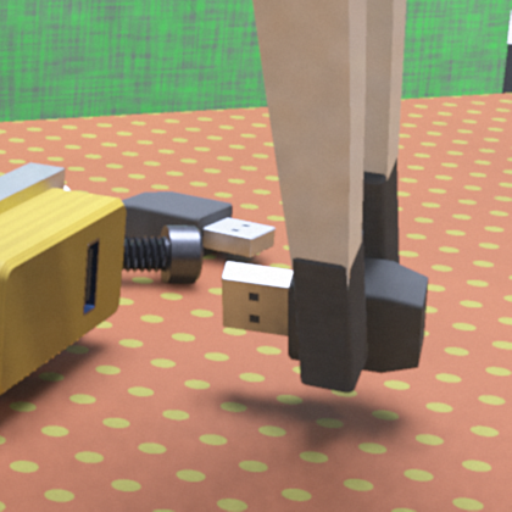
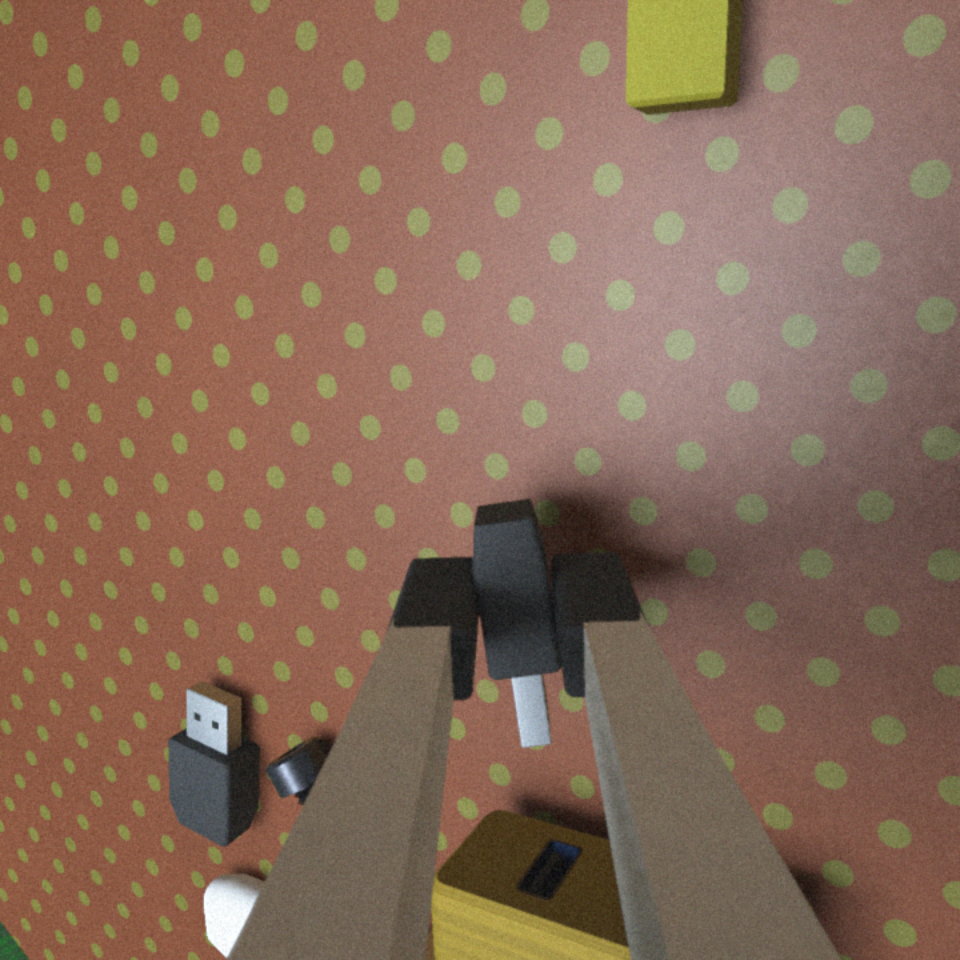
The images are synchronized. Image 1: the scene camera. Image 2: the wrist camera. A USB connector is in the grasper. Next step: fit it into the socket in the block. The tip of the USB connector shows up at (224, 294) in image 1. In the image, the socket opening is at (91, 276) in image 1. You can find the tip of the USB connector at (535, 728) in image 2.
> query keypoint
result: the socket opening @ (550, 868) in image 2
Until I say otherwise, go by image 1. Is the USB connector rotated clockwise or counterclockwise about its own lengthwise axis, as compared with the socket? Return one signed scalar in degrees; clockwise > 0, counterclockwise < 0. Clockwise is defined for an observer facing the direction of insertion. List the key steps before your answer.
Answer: Across its tip, its midline runs from (223, 269) to (225, 319)
Matched to the socket, that would run from (227, 261) to (221, 326)
So it's rolled about 27° counterclockwise
Final answer: -27
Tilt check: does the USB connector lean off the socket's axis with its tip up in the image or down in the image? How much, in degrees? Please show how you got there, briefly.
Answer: Tip at (224, 294)
30 mm back along its center line: (399, 319)
If it were straight, that would be at (395, 325)
The difference has a component of 6.5 px up in the image
At about 5.9 px/mm, that's 6.5 / 5.9 = 1.1 mm
Its back end leans asin(1.1 / 30) = 2° that way, so its tip points down in the image
Final answer: down, 2°
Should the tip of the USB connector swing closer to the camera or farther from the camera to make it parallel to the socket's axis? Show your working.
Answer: If it were straight, the USB connector would be seen about 74° from end-on
It's seen about 81° from end-on
Its back end leans 81 - 74 = 7° farther from the camera, so its tip points closer to the camera
Final answer: farther
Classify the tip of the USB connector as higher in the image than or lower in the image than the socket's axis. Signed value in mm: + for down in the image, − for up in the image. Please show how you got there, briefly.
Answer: Tip at (224, 294), socket at (91, 276)
Gap along the axis ≈ 24.6 mm
Pushed straight in, it lands at (94, 271)
Its miss has a component of 6.2 px up in the image
Scale that way ≈ 5.51 px/mm
Offset = 6.2 / 5.51 = 1.1 mm
Final answer: -1.1
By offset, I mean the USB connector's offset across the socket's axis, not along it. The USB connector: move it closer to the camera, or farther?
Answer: Closer
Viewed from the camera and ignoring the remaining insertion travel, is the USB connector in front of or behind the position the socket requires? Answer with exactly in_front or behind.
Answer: behind
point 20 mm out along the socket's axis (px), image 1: (196, 296)
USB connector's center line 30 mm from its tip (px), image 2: (507, 538)
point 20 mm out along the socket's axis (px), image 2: (547, 755)
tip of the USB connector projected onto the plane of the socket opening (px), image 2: (539, 868)
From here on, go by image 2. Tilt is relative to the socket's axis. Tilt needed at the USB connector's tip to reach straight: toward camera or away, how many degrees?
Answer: Away, 3°
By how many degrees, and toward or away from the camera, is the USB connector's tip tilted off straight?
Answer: 3 degrees, toward the camera.
